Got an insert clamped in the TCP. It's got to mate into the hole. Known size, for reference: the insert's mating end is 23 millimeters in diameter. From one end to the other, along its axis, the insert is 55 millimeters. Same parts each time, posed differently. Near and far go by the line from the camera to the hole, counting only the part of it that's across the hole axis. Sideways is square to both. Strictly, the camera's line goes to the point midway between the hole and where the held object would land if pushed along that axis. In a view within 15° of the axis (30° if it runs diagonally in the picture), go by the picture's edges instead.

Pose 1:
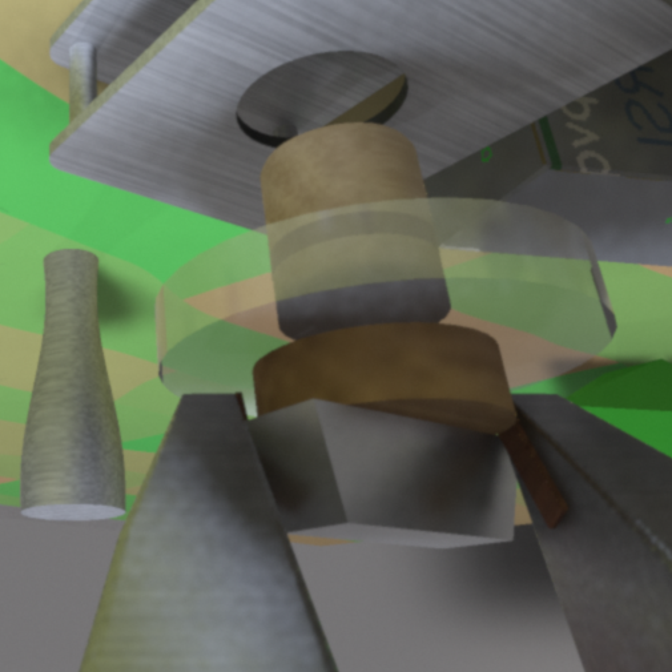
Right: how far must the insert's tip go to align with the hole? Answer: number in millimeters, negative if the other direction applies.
-0.8
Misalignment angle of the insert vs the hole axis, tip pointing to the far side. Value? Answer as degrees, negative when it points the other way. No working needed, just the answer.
0
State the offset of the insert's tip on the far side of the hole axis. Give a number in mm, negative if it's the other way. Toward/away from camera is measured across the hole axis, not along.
6.3

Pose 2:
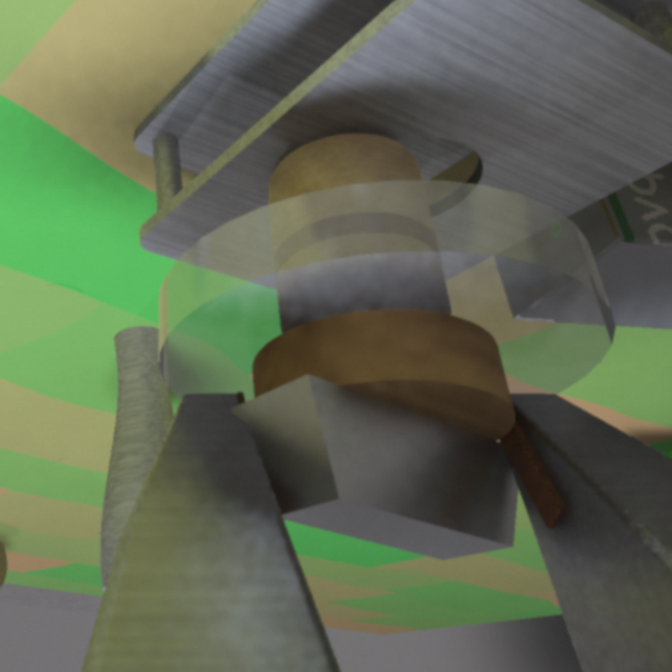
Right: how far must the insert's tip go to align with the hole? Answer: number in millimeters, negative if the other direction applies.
8.1
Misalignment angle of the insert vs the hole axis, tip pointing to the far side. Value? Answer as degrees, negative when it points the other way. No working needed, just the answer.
2
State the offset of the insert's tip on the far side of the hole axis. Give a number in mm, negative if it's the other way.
-7.3

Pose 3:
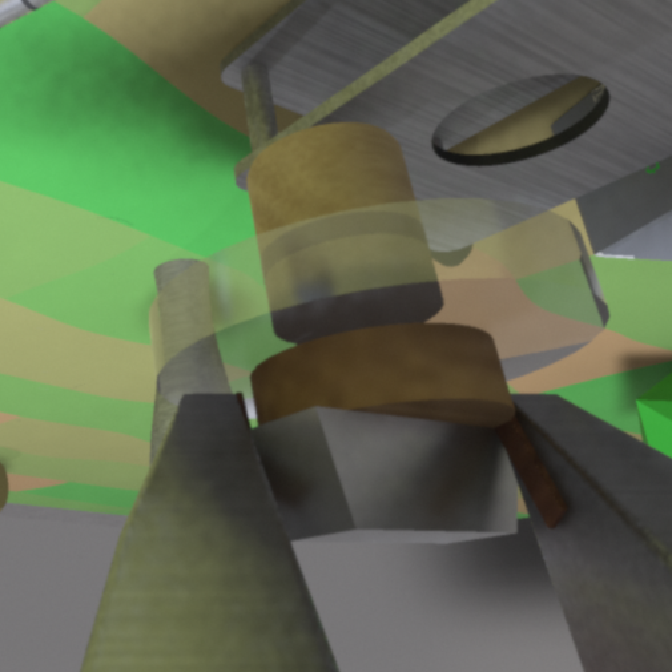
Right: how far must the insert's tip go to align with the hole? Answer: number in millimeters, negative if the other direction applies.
28.3
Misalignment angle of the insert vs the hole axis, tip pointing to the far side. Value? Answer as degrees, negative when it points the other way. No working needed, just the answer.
-1
